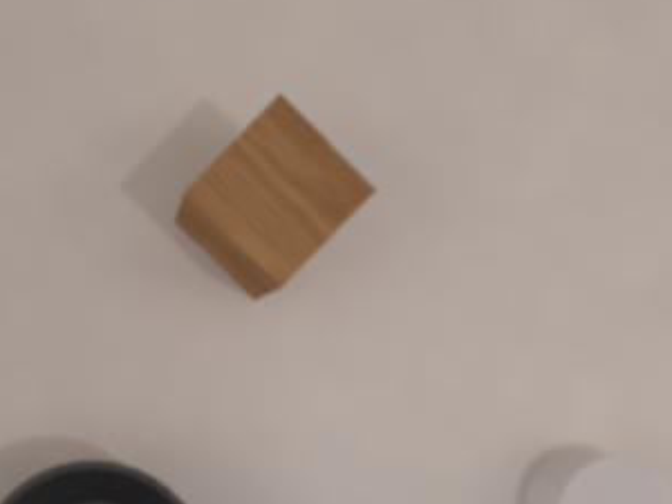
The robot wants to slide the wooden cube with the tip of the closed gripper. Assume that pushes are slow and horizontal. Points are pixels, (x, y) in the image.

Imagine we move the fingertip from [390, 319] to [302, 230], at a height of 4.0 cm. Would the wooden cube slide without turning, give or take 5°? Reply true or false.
true
